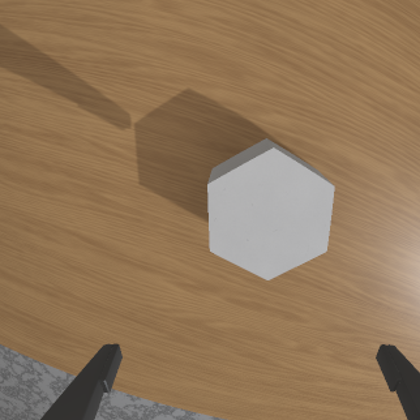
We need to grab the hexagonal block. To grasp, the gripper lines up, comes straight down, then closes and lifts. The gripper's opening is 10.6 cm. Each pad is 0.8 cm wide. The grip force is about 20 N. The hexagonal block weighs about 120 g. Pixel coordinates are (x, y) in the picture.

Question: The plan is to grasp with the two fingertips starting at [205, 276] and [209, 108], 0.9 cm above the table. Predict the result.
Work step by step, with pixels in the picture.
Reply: Way in: clear.
The fingers overlap it by 2.8 cm from their tips.
They only catch its edge, so the first finger pushes it aside.
Answer: A finger catches its edge, and pushes it aside.
